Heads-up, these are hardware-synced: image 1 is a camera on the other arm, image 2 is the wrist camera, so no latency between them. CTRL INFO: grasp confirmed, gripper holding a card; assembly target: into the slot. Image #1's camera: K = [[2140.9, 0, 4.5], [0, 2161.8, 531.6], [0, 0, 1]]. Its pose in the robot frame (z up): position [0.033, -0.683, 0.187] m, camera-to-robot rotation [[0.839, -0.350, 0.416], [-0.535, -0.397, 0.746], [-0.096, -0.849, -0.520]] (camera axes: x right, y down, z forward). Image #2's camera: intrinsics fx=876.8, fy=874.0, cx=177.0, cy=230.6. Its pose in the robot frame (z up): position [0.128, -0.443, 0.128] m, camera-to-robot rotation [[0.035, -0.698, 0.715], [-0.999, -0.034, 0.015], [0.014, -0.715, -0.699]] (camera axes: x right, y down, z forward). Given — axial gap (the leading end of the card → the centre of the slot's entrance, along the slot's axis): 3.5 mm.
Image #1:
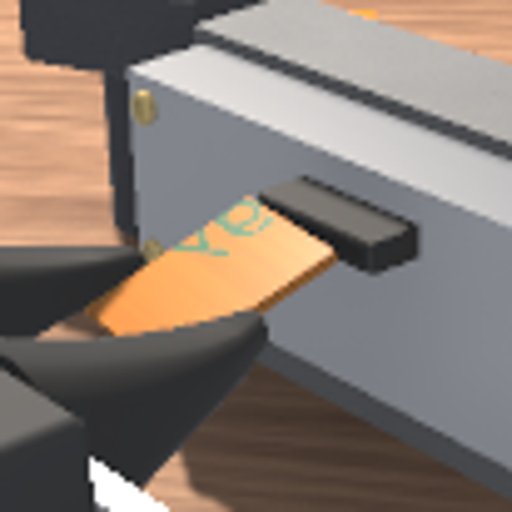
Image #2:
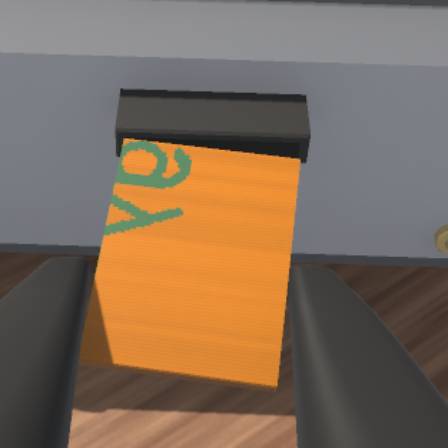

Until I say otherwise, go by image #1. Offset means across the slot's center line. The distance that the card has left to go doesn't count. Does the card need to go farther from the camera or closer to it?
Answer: Farther from the camera, by 0.9 mm.

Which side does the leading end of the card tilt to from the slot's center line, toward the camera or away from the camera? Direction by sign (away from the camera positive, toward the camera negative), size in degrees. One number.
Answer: -15

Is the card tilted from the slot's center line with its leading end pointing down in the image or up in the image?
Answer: up

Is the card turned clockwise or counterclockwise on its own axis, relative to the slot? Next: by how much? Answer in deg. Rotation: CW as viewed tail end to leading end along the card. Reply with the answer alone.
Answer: 0°

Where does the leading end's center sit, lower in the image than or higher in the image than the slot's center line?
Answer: higher

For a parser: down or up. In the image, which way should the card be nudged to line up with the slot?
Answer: down
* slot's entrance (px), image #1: (311, 233)
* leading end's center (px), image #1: (293, 227)
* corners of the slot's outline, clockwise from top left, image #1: (261, 202), (364, 249), (364, 266), (262, 218)
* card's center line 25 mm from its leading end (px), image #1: (160, 318)
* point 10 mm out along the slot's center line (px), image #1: (260, 253)
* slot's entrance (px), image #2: (211, 147)
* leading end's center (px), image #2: (211, 151)
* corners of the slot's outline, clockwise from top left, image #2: (124, 137), (300, 142), (298, 157), (124, 152)
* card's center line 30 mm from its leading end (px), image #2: (178, 360)
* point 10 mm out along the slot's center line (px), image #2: (211, 194)
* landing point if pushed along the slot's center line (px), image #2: (211, 136)
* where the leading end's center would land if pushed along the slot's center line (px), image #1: (311, 221)

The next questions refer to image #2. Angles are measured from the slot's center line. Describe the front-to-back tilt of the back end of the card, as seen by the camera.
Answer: Leaning away from the camera

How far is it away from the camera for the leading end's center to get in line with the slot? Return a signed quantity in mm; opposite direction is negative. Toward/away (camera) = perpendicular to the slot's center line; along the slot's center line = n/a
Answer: 2.0

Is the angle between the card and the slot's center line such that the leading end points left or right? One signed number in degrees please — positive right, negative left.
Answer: 7

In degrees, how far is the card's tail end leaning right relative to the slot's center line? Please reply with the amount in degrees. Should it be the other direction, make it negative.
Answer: -7
